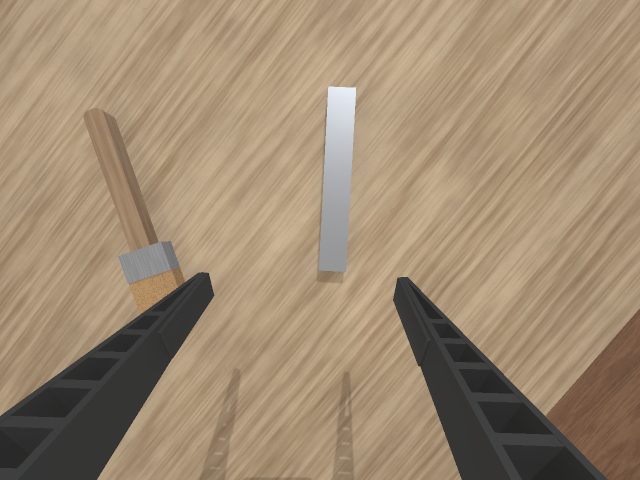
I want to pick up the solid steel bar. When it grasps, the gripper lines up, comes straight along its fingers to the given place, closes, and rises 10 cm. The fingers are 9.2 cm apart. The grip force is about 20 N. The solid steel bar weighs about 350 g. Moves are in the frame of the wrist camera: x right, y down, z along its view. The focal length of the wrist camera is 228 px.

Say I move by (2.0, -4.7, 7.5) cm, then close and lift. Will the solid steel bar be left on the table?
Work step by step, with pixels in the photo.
Open fingertips: (279, 211) and (389, 213)
Their height above the table: 1.9 cm
Way in: clear.
Between the pads: nothing. They close 0.4 cm short of it.
Answer: Yes
